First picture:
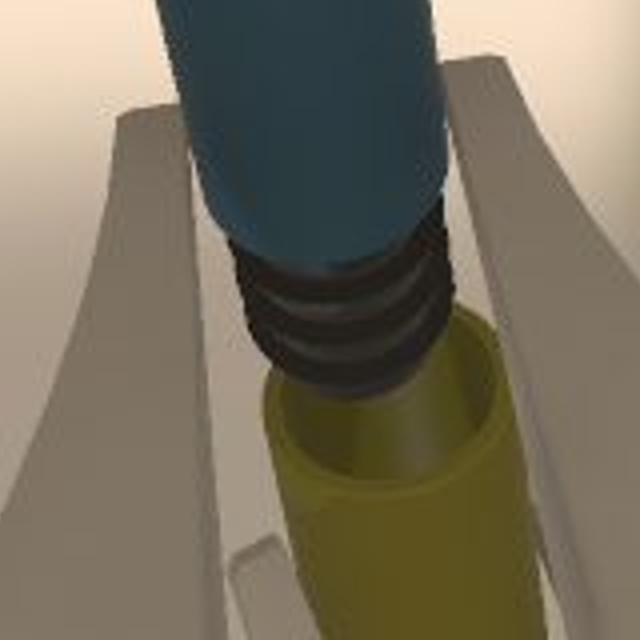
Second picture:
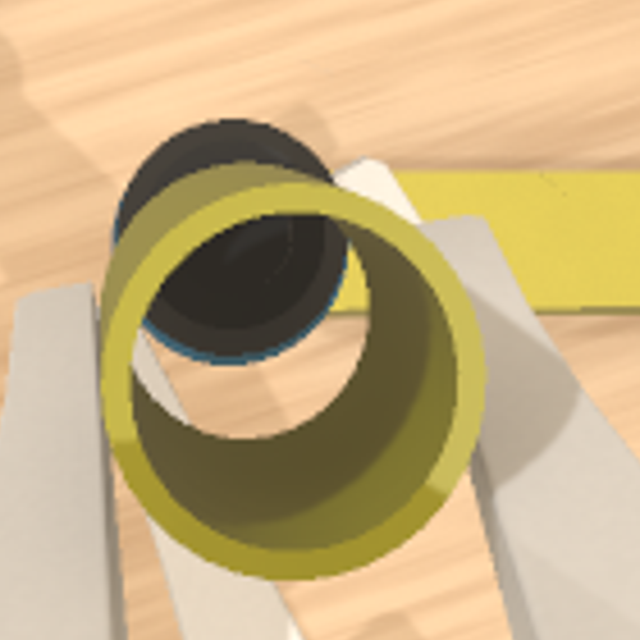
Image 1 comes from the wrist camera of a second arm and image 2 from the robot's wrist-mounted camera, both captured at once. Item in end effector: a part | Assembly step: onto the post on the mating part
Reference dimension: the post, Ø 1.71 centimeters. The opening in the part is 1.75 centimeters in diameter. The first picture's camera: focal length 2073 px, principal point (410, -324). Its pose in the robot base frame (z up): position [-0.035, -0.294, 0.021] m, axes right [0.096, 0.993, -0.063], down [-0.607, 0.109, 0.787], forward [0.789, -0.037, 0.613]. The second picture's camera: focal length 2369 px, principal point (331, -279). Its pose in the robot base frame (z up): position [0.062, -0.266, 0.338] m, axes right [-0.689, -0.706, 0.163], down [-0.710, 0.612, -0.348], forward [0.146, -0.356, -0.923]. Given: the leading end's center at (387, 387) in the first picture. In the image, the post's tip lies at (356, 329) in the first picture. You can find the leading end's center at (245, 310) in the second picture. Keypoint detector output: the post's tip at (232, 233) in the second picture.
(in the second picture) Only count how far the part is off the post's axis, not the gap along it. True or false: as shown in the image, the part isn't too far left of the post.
True
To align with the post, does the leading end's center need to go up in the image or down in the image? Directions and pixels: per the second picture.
Up
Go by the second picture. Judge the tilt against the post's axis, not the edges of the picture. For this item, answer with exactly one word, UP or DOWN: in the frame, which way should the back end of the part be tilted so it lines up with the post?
UP
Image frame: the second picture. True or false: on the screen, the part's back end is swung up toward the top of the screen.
False
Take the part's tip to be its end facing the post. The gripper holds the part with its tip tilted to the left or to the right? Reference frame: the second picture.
The tip is tilted to the left.
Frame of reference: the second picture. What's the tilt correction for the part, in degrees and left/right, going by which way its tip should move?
3° right
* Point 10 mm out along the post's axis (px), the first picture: (369, 400)
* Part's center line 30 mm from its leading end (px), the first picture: (427, 618)
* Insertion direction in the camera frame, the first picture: [-0.10, -0.79, -0.60]
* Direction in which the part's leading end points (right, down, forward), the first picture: [-0.11, -0.85, -0.51]
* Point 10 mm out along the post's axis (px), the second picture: (233, 228)
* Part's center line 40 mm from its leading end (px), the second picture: (291, 375)
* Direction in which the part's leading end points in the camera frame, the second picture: [-0.10, 0.16, 0.98]
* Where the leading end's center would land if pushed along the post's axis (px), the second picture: (245, 310)
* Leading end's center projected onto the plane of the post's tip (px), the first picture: (386, 378)
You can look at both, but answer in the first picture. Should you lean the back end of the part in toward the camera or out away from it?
away
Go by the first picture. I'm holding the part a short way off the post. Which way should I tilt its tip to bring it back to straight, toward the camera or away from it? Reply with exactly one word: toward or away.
toward
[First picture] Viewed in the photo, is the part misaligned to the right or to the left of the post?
Right
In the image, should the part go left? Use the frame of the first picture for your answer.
Yes
